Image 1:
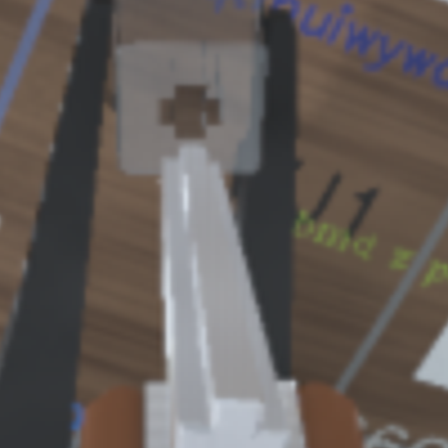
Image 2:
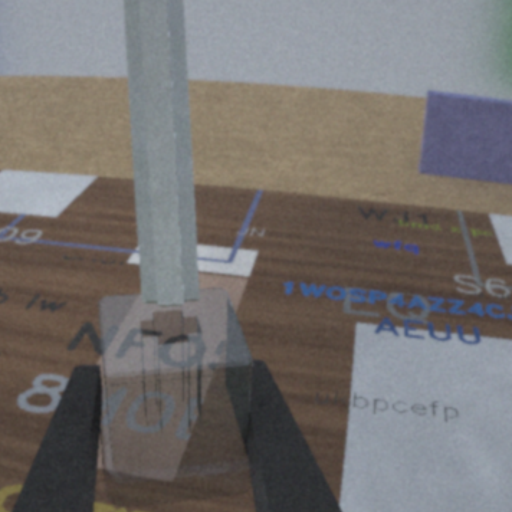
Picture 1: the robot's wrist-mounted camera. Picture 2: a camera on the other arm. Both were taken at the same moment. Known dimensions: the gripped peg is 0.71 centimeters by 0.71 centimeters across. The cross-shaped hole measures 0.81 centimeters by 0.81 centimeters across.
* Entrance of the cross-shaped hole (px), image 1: (190, 111)
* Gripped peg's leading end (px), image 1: (189, 172)
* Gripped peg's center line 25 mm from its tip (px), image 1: (197, 224)
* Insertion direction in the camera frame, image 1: [0.01, -0.35, 0.94]
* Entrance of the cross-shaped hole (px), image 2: (170, 326)
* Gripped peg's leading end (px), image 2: (171, 299)
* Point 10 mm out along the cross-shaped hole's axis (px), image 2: (169, 262)
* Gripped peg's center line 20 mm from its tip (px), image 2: (161, 139)
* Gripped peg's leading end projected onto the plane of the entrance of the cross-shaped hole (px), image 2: (172, 347)
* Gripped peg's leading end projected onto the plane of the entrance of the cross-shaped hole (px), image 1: (187, 144)

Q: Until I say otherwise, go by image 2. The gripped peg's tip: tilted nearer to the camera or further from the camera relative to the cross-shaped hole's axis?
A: Nearer

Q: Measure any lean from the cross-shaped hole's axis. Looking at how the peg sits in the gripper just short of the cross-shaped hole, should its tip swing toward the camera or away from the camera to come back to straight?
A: Its tip should swing 18° away from the camera.

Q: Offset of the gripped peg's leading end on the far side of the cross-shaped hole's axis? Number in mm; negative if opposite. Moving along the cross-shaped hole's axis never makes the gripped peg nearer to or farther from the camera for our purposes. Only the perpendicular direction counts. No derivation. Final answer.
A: -4.9

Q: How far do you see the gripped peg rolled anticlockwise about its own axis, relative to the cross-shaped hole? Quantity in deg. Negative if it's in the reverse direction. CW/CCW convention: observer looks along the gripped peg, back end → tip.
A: -8

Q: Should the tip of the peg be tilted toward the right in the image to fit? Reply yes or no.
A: no

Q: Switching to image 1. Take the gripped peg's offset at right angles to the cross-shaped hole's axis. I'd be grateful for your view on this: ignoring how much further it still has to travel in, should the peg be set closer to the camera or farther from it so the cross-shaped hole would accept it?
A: closer

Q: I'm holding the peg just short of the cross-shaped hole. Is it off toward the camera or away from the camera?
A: It's off away from the camera.
